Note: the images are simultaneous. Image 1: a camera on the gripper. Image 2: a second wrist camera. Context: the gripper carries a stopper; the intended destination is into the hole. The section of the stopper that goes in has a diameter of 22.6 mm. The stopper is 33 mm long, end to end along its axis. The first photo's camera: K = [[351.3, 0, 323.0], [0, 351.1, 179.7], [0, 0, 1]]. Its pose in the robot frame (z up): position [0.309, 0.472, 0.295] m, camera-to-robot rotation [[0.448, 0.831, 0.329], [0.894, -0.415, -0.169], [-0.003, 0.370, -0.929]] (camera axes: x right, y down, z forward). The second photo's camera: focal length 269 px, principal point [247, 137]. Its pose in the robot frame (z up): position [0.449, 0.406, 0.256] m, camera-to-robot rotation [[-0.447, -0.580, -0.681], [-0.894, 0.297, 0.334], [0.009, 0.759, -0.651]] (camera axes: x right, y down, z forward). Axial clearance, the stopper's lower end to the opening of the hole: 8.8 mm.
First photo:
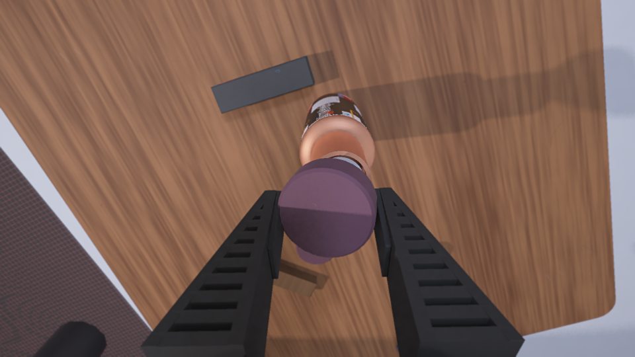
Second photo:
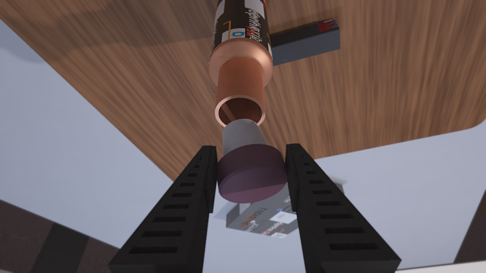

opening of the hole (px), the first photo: [340, 180]
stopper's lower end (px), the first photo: [340, 179]
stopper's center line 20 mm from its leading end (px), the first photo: [331, 199]
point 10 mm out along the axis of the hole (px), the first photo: [341, 189]
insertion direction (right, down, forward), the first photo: [0.00, -0.37, 0.93]
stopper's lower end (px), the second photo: [240, 131]
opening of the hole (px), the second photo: [240, 114]
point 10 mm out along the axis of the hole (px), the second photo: [240, 128]
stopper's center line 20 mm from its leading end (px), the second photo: [248, 163]
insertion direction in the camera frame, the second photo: [-0.01, -0.76, 0.65]
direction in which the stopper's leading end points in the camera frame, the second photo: [-0.20, -0.75, 0.63]
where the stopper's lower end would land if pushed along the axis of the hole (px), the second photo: [240, 119]
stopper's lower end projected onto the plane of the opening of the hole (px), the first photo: [339, 171]
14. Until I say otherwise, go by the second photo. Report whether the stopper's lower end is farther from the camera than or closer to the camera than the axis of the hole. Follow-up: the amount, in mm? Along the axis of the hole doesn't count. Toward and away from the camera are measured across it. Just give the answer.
4 mm farther
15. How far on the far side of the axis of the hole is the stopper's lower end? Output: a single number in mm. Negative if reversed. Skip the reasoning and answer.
+4
